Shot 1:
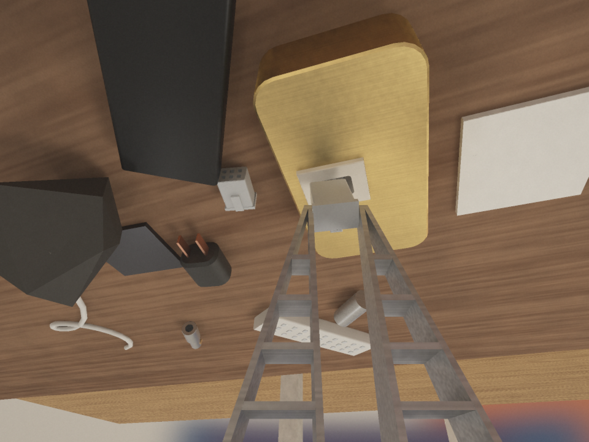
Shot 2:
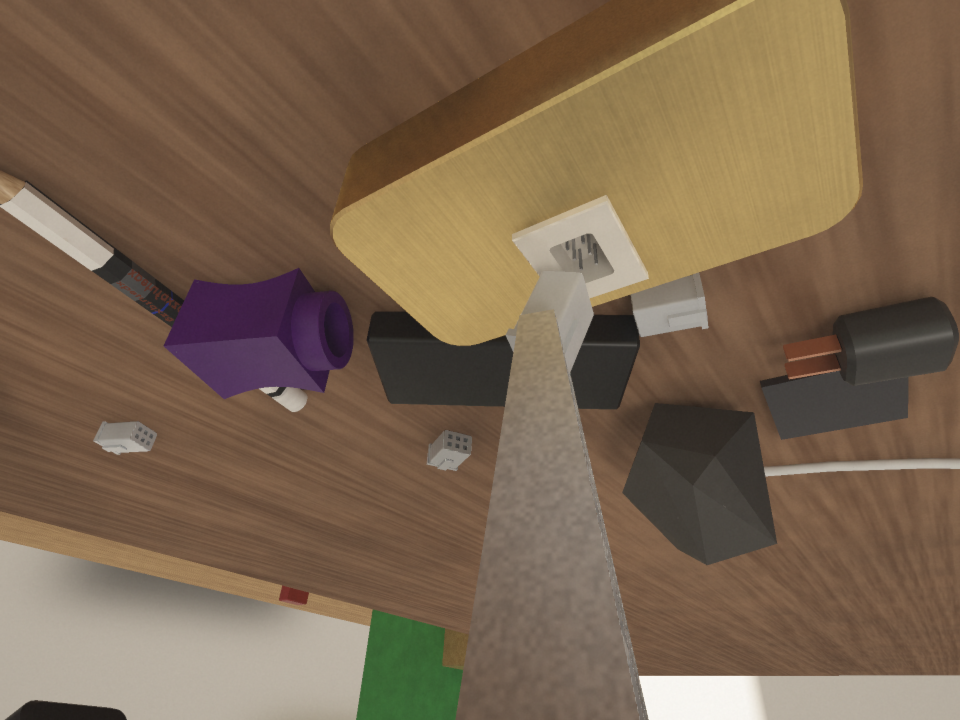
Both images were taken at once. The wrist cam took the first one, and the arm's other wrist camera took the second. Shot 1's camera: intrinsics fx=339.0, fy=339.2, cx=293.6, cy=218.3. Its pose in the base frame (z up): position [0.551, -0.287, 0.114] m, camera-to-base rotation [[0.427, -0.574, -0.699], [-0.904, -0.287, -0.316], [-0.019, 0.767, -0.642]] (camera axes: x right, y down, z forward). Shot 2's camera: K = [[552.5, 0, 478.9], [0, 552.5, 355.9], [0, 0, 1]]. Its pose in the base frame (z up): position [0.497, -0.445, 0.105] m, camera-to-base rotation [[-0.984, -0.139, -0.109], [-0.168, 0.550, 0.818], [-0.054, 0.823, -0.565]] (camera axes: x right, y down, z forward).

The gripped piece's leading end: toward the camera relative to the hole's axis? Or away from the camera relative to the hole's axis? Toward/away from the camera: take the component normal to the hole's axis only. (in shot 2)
away
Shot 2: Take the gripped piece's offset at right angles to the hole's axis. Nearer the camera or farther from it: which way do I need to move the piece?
Nearer the camera.
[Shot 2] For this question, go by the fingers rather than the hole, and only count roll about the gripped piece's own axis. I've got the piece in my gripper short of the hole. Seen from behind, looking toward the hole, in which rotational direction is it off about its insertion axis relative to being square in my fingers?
Counter-clockwise
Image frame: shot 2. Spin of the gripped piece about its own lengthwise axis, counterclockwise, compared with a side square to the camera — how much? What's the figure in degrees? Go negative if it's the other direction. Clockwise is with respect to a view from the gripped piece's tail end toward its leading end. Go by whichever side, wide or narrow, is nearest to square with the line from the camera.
29
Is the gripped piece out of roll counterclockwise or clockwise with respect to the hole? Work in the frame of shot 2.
clockwise
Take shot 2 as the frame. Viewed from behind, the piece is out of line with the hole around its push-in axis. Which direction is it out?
Clockwise
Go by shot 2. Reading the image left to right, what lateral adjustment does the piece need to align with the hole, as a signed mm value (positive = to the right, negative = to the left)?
+4.0 mm
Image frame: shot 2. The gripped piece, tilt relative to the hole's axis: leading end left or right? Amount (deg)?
right, 21°
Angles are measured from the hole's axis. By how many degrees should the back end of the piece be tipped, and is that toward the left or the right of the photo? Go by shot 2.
21°, toward the right.
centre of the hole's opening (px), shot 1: [334, 187]
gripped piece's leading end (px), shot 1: [328, 191]
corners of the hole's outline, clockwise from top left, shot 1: [314, 182], [350, 175], [354, 193], [320, 199]
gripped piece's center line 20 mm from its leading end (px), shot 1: [335, 214]
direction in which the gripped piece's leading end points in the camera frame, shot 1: [-0.05, -0.49, 0.87]
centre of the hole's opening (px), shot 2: [582, 261]
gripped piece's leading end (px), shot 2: [568, 293]
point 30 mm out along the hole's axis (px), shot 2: [589, 359]
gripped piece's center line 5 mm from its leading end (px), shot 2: [562, 307]
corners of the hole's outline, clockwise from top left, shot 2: [547, 248], [591, 231], [615, 272], [574, 287]
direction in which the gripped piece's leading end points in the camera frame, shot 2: [0.40, -0.77, 0.49]
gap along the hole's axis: 6.8 mm
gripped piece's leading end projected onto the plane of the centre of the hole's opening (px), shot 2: [567, 273]
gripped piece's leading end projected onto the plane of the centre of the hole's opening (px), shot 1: [327, 180]
